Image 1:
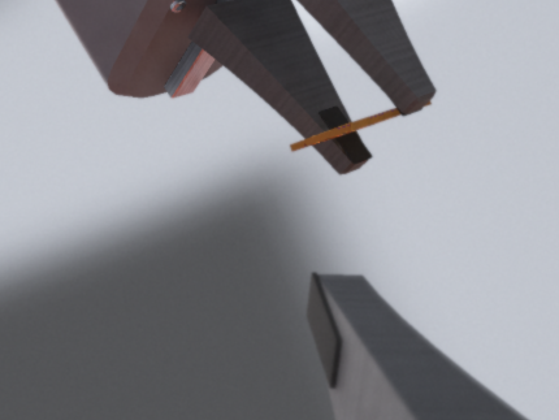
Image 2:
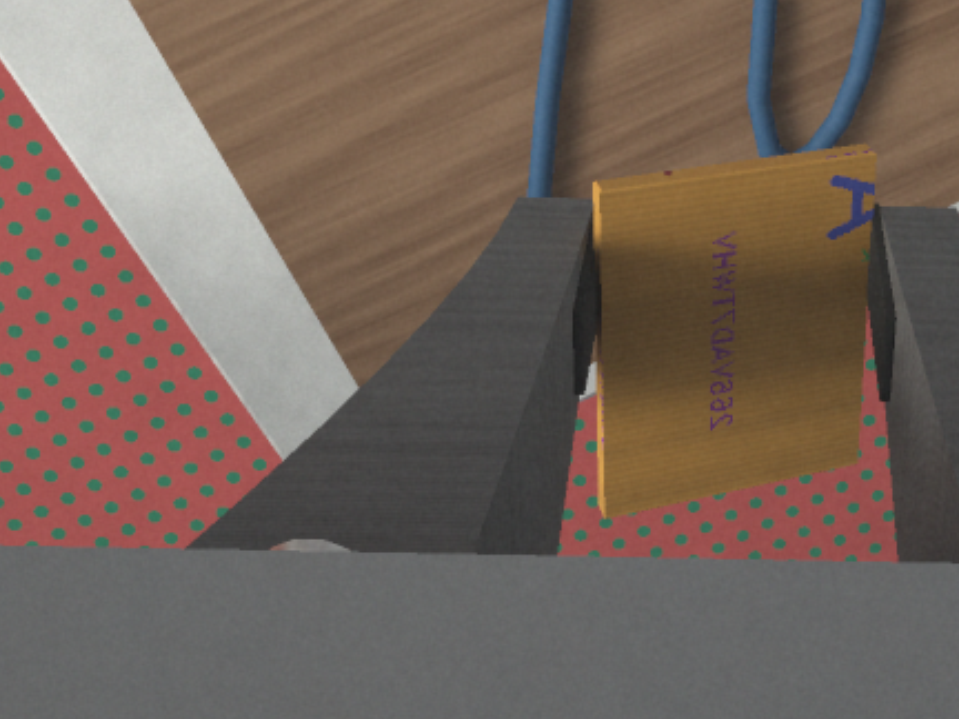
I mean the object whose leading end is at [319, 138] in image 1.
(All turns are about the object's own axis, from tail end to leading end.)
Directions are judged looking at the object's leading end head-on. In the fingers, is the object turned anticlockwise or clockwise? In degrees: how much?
clockwise, 20°
